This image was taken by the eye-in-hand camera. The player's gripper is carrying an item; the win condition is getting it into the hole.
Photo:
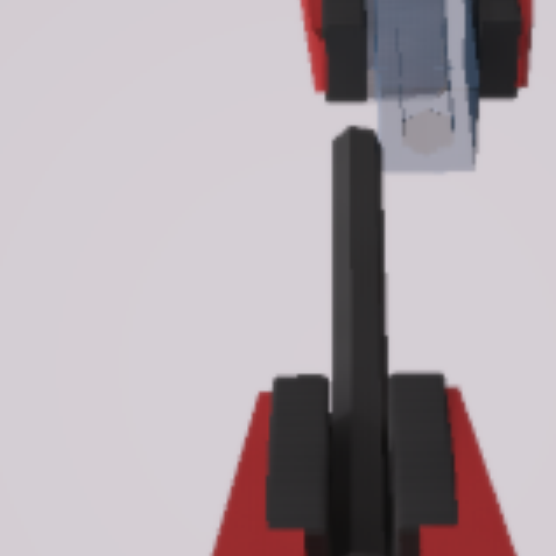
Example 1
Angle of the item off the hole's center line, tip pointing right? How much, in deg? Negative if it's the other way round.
1
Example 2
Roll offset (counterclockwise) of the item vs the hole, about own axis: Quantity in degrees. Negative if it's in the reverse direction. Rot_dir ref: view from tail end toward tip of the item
17
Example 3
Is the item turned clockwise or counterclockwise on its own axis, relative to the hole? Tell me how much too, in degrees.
17° counterclockwise
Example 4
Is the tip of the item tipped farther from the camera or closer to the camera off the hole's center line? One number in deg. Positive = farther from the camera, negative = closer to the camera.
-1
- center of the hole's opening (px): [428, 133]
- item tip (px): [357, 144]
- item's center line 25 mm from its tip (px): [358, 263]
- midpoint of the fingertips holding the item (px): [359, 423]
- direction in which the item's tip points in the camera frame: [0.00, -0.75, 0.67]
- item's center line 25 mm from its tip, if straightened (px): [360, 260]
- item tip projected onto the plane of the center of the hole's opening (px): [357, 136]
